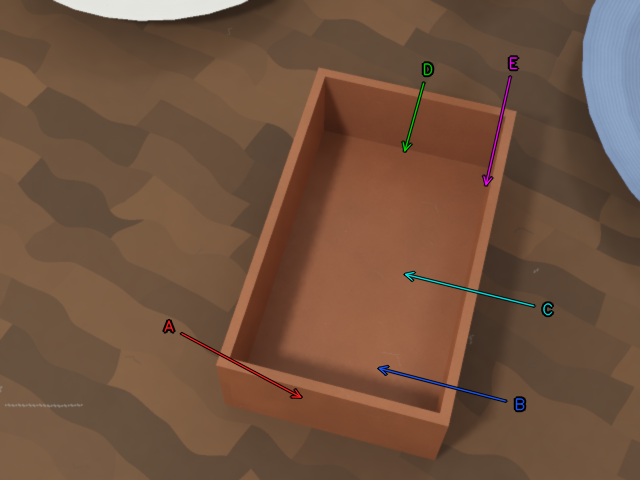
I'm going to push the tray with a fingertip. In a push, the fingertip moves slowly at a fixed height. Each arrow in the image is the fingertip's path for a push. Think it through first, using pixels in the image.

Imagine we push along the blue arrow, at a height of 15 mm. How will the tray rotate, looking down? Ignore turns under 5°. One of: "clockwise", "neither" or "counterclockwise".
Center of mass: [373, 261]
Path: [505, 401] to [379, 368]
Looking along the push, its line passes 46 mm left of the center of mass.
Pushing on the left turns it clockwise.
Answer: clockwise
